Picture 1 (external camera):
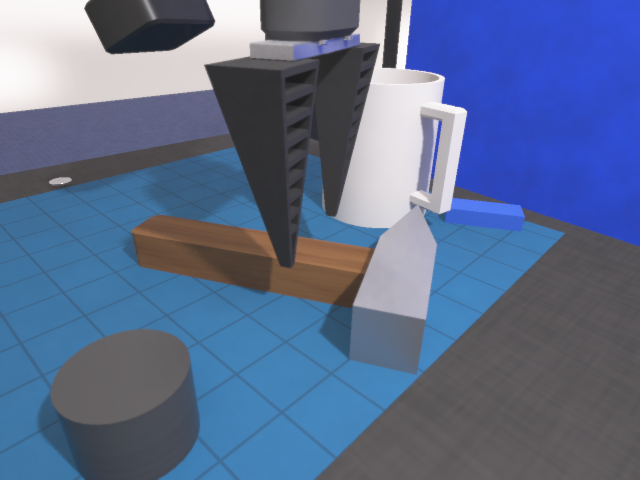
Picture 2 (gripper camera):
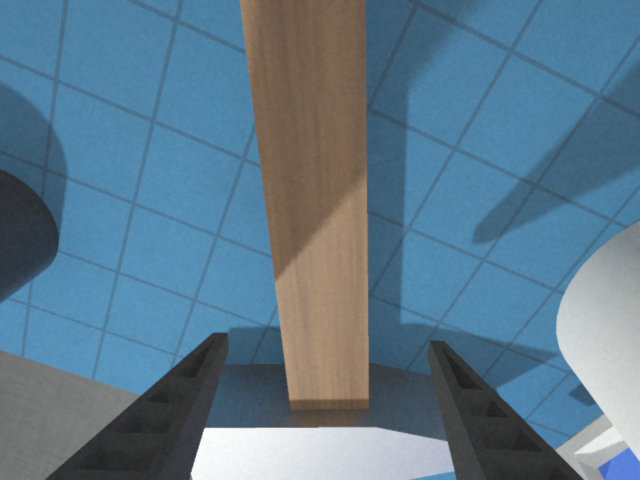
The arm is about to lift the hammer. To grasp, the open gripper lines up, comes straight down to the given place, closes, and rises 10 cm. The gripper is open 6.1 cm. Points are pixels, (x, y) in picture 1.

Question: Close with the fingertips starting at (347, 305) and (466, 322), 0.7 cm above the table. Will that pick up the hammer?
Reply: Yes.
